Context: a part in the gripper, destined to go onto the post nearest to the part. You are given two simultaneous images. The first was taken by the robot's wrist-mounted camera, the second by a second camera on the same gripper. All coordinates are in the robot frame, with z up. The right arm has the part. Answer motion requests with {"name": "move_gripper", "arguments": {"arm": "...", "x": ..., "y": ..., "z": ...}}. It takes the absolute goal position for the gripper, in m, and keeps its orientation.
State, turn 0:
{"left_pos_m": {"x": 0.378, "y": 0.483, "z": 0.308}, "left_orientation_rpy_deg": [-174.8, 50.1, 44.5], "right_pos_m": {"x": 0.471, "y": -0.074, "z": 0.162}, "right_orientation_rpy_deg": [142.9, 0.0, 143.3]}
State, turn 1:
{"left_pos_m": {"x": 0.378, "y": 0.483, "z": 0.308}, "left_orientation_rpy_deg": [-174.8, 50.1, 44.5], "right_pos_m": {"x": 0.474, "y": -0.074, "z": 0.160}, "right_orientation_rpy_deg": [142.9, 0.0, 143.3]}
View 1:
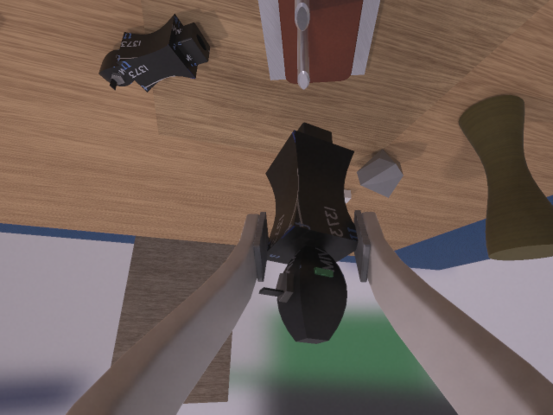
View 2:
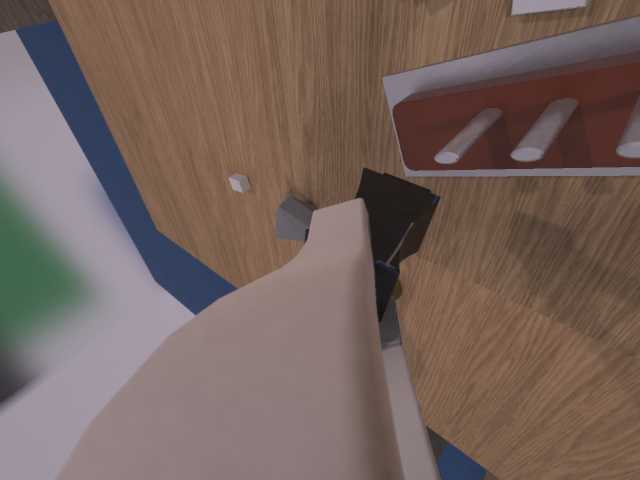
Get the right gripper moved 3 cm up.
{"name": "move_gripper", "arguments": {"arm": "right", "x": 0.474, "y": -0.074, "z": 0.190}}

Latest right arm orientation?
[142.9, 0.0, 143.3]

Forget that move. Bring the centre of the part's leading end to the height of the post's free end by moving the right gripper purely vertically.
{"name": "move_gripper", "arguments": {"arm": "right", "x": 0.474, "y": -0.074, "z": 0.128}}
